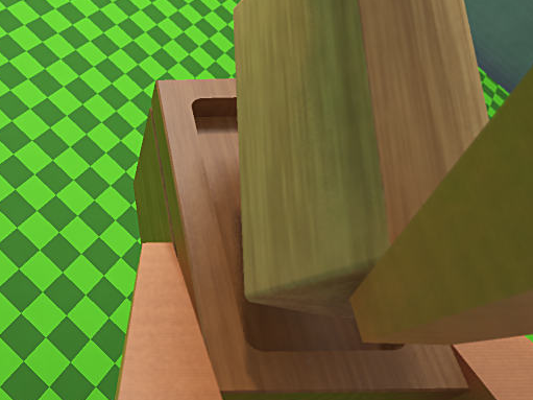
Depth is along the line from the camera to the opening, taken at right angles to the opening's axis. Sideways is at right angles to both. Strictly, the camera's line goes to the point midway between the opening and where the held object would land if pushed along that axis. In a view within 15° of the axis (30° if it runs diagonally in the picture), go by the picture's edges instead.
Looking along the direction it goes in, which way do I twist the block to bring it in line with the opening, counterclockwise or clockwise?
Twist it 2.7° counterclockwise.
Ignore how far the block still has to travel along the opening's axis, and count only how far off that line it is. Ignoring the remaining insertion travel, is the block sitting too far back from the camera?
Yes.
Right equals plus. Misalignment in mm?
-3 mm
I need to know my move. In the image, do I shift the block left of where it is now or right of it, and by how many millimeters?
Right of it, 3 mm
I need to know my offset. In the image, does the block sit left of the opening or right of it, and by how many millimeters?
Left of it, 3 mm
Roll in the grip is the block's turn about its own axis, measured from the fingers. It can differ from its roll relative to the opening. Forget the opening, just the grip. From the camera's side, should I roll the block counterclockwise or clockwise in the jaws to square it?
clockwise
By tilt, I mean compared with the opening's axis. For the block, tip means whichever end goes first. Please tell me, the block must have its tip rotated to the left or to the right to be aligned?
To the right.
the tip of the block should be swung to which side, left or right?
right
